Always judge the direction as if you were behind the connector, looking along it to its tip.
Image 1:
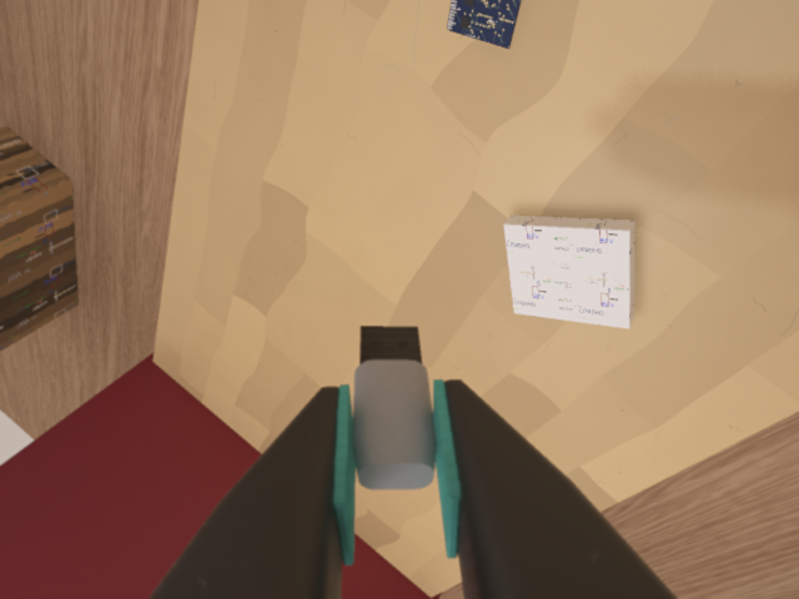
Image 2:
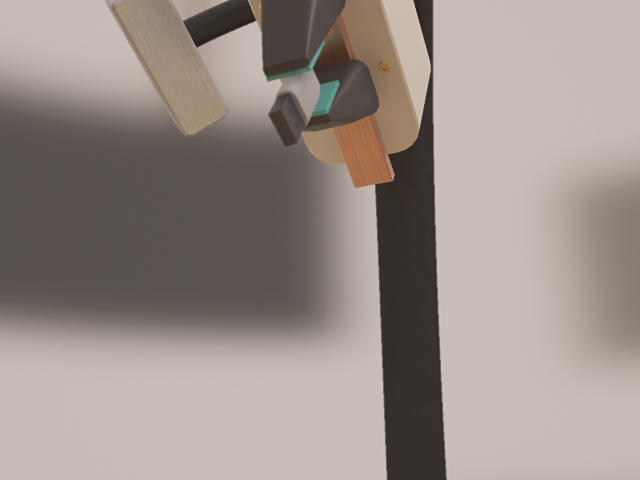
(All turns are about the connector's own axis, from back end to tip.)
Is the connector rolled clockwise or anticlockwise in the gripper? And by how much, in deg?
clockwise, 5°
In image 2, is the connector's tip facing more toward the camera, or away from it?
toward
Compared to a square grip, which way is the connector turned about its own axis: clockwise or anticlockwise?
clockwise
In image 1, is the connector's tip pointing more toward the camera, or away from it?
away
